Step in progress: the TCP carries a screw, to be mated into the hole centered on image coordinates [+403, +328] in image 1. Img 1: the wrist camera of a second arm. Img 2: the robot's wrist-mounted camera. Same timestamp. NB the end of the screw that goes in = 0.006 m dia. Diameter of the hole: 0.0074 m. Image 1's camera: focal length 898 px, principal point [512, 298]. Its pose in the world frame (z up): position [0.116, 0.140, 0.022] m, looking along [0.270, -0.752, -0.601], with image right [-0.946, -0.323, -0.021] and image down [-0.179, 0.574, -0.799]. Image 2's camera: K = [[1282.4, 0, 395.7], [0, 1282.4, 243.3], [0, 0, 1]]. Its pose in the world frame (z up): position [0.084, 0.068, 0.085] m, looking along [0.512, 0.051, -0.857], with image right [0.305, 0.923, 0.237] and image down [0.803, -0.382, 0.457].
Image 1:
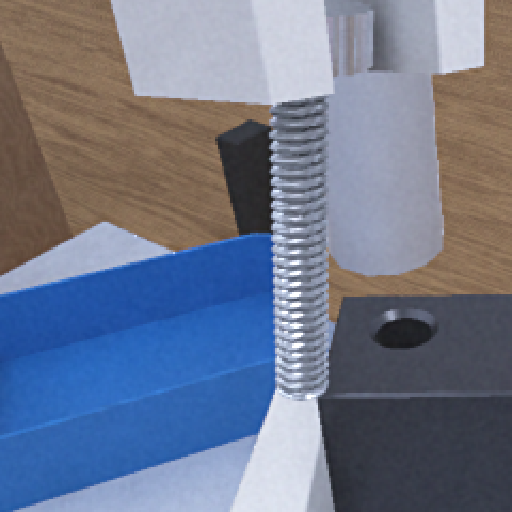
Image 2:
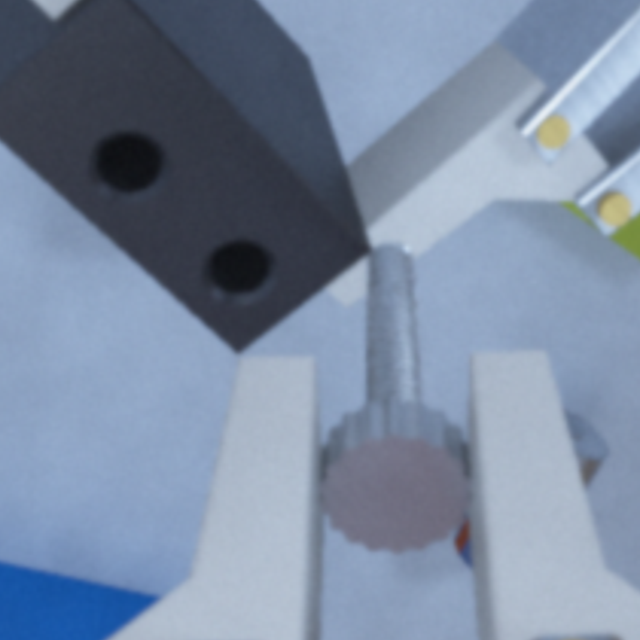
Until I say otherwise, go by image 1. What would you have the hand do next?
Tilt the screw's back end 7° left and 6° toward the camera, pivoting on its leading end. Shift the screw 13.1 mm right and 12.6 mm away from the camera. Then push it straight in.
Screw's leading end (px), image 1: [302, 388]
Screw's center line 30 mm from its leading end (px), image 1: [299, 136]
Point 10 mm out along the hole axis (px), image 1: [397, 262]
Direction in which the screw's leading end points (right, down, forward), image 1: [-0.09, 0.90, 0.43]
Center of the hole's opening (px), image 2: [240, 272]
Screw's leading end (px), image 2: [390, 261]
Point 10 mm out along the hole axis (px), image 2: [246, 316]
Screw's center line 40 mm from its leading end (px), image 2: [395, 474]
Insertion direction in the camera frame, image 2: [-0.18, -0.49, 0.86]
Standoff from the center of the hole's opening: 2.2 mm
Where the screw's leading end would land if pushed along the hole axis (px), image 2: [387, 252]
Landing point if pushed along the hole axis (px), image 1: [304, 402]

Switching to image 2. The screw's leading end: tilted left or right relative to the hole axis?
Right
